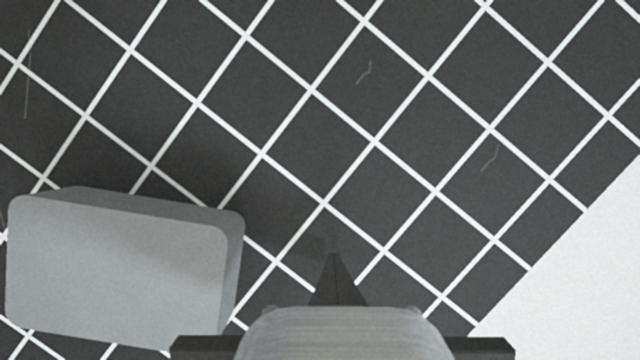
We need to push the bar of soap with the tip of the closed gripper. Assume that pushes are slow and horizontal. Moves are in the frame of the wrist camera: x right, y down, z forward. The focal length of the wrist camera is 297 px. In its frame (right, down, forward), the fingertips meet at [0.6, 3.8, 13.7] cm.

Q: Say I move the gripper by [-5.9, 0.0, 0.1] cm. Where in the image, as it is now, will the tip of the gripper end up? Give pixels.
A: [205, 261]

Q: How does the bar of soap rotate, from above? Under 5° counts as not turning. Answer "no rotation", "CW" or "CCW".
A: no rotation
